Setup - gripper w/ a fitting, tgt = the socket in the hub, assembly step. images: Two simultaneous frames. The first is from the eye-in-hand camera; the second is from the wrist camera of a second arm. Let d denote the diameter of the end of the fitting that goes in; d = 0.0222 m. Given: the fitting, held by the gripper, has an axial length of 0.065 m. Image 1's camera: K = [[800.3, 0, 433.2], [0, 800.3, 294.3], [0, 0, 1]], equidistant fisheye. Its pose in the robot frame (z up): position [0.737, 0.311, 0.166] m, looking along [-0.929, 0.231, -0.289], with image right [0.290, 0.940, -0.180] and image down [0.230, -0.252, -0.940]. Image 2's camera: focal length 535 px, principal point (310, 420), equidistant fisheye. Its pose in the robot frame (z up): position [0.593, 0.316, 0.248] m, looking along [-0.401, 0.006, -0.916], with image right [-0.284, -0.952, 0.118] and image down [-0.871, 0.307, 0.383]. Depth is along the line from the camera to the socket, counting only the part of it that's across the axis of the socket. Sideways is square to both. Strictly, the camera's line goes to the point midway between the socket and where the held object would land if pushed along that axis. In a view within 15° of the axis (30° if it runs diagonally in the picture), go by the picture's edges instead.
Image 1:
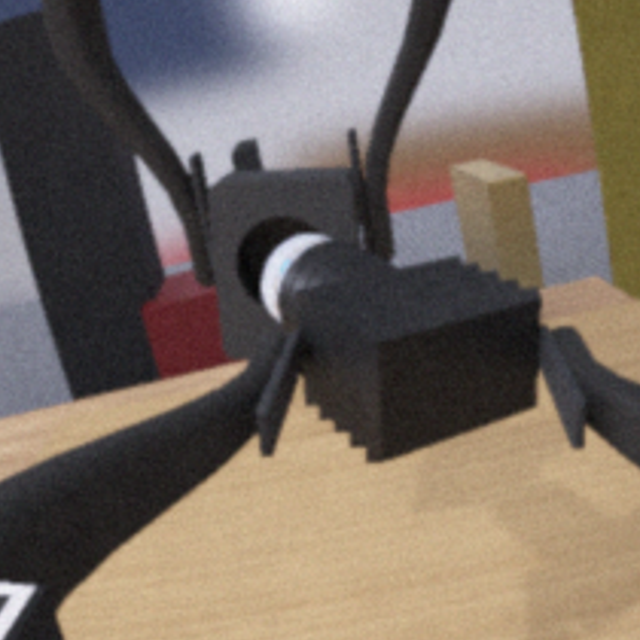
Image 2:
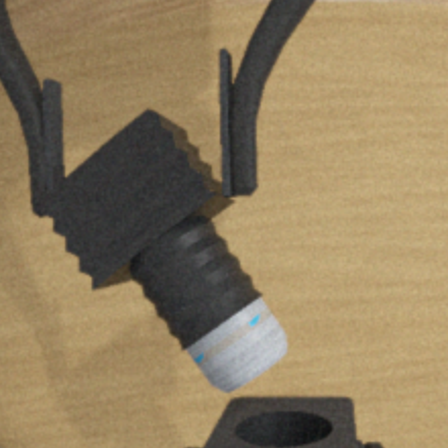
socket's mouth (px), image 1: (284, 264)
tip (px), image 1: (300, 276)
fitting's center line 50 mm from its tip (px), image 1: (416, 348)
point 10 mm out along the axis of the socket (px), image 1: (278, 276)
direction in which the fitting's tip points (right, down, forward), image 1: [-0.56, -0.28, 0.78]
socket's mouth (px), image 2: (284, 427)
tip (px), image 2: (256, 371)
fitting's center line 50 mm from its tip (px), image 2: (141, 205)
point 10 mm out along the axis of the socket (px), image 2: (282, 390)
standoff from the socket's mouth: 15.5 mm
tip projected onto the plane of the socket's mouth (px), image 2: (259, 429)
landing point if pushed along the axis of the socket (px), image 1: (308, 258)
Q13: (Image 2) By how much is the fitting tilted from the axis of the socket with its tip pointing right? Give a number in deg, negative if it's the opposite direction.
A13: 32.1
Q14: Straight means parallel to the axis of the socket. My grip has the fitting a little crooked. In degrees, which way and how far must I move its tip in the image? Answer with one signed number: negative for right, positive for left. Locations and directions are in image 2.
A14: 32.1°
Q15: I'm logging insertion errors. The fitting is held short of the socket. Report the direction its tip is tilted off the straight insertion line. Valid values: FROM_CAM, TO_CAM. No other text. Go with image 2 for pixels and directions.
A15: TO_CAM
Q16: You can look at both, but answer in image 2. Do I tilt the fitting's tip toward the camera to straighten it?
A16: No.
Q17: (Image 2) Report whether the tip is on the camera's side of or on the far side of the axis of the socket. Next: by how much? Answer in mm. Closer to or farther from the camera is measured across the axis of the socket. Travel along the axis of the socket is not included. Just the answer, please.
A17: camera's side, 0.7 mm
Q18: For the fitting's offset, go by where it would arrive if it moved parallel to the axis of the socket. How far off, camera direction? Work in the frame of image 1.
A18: 4.3 mm too close to the camera.
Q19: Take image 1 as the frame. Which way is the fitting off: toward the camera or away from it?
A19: Toward the camera, 4.3 mm.
